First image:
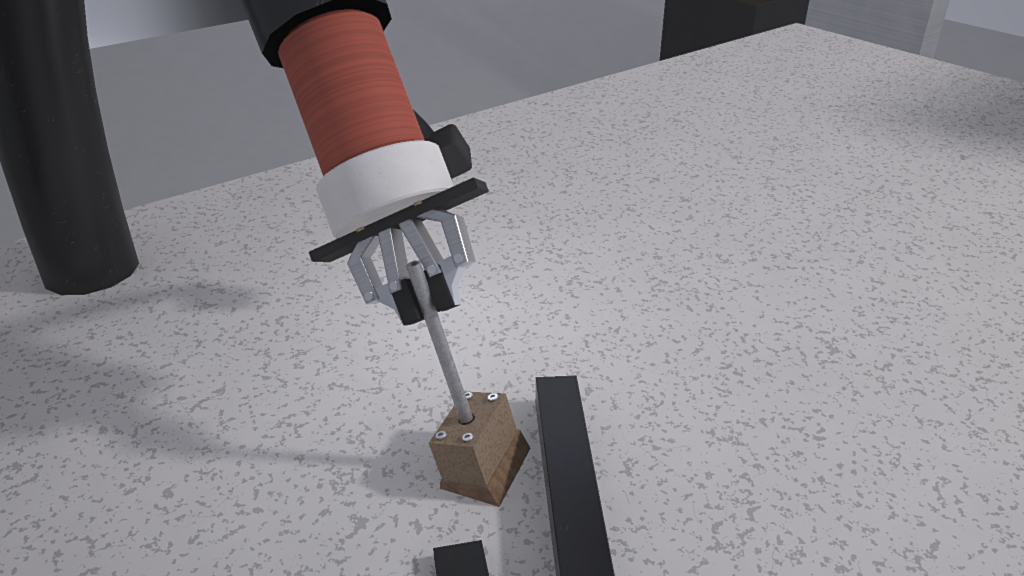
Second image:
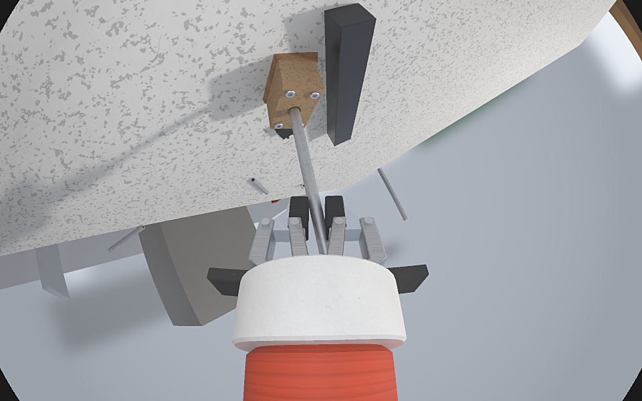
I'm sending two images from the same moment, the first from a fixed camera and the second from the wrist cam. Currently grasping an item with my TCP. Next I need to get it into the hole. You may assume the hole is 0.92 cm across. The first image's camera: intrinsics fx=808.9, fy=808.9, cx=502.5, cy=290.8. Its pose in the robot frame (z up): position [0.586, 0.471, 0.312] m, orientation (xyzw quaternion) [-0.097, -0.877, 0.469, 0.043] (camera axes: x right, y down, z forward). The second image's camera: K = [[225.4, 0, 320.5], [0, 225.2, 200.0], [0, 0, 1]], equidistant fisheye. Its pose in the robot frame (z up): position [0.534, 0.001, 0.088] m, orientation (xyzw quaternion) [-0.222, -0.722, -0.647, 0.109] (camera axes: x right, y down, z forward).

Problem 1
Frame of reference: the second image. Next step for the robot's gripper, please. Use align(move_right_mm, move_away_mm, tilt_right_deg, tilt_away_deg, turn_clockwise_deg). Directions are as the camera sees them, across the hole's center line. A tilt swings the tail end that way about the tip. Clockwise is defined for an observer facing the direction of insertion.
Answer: align(0.0, 0.0, 0, 0, 0)
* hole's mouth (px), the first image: [466, 419]
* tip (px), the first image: [466, 418]
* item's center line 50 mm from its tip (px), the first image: [440, 344]
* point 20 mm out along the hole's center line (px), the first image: [456, 390]
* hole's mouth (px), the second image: [294, 111]
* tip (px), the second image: [294, 111]
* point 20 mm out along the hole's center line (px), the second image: [299, 134]
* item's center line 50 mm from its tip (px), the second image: [308, 175]
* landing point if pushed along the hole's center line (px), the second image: [294, 111]
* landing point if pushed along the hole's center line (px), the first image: [466, 419]

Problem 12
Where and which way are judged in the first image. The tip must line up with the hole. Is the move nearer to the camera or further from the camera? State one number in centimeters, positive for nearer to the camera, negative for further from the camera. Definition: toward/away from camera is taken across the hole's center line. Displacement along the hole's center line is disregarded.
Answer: 0.0
